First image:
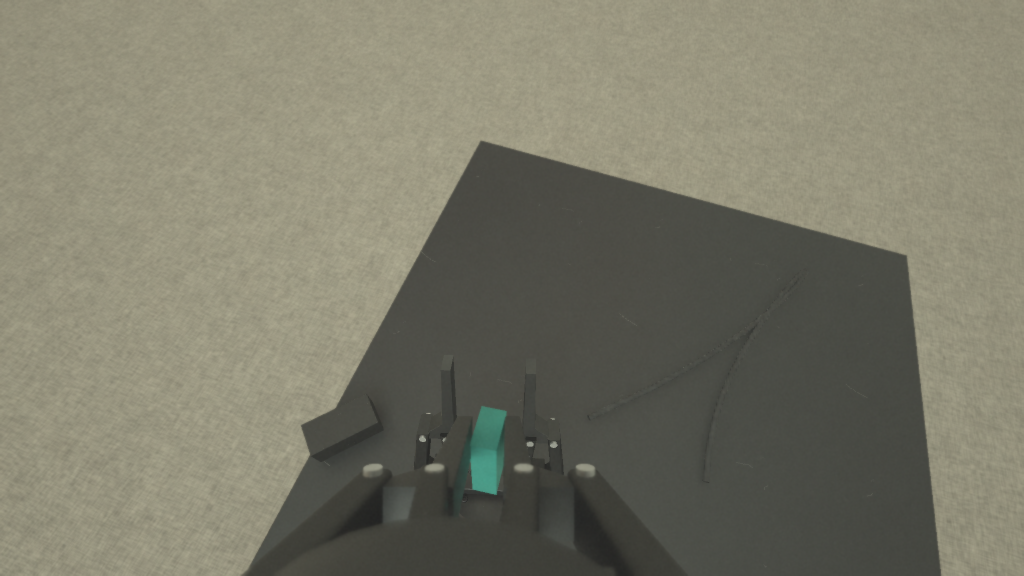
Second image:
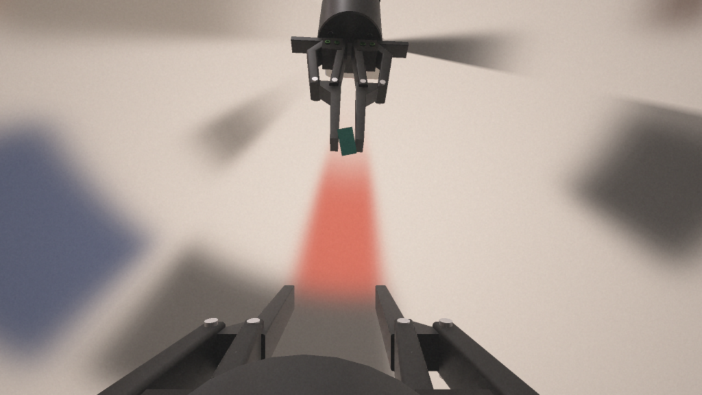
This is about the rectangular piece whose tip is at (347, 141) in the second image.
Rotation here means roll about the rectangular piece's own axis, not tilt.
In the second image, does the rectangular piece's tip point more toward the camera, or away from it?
Toward
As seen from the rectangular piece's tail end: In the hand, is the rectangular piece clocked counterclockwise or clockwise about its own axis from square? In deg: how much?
Clockwise, 13°
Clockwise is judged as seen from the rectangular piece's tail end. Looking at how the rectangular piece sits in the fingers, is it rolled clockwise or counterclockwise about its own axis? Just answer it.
Clockwise
